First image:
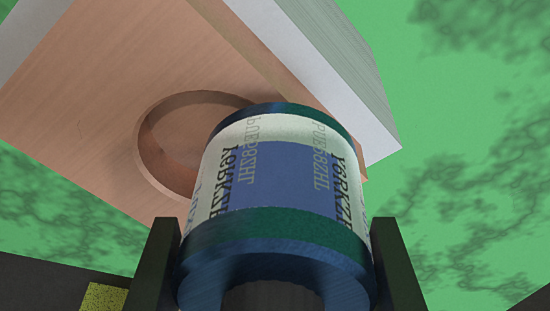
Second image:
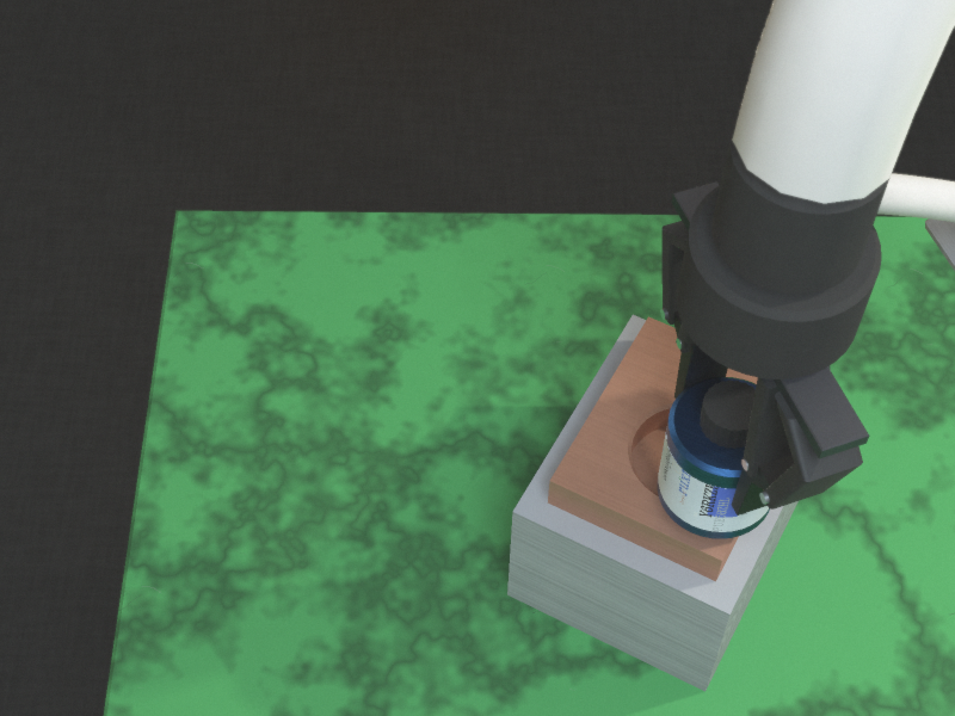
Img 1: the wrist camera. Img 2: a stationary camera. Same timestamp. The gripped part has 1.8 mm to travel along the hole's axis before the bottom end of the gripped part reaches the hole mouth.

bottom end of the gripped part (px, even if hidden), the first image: (280, 160)
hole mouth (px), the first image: (213, 157)
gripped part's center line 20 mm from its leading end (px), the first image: (277, 208)
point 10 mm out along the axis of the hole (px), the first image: (209, 179)
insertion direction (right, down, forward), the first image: [0.02, -0.67, 0.74]
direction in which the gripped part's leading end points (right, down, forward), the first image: [0.04, -0.67, 0.74]
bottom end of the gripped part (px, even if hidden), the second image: (714, 491)
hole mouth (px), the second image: (689, 452)
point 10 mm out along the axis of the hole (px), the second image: (692, 440)
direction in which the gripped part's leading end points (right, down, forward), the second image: [-0.01, 0.60, 0.80]
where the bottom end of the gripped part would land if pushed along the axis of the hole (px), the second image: (713, 493)
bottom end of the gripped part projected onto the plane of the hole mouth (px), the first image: (280, 156)

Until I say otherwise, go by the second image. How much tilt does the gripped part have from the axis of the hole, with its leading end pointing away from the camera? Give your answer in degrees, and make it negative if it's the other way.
-1

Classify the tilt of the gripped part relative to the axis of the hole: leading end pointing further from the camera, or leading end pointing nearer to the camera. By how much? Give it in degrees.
1° nearer

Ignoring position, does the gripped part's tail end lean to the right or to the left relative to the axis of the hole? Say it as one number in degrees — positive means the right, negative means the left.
-1

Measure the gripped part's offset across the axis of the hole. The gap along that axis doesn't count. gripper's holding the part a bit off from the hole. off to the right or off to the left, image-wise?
to the right

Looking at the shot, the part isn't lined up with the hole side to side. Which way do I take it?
Left

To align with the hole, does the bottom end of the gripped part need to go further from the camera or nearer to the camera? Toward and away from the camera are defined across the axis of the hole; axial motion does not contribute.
further

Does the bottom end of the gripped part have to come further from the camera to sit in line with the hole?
yes

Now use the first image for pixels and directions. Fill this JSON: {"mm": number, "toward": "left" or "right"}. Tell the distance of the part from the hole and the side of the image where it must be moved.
{"mm": 21.5, "toward": "left"}

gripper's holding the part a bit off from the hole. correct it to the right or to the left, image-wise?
to the left
